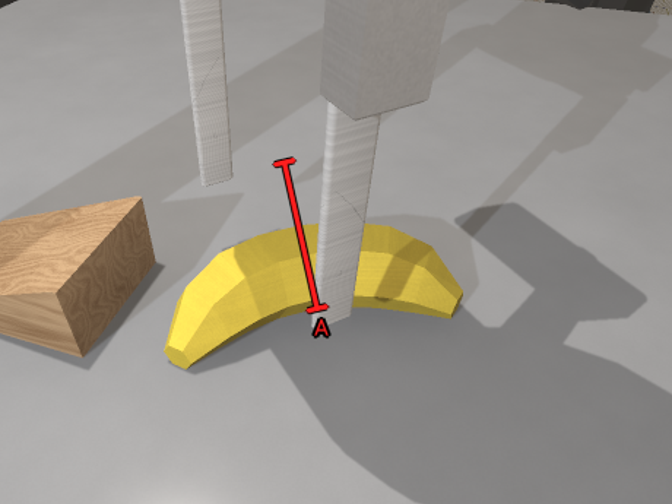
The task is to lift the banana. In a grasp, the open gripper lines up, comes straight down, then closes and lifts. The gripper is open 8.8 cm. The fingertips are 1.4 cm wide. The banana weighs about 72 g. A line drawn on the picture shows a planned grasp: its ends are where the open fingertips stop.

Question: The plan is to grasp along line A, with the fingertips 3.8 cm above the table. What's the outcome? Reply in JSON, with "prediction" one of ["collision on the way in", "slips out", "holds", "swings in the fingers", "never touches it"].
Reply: {"prediction": "never touches it"}
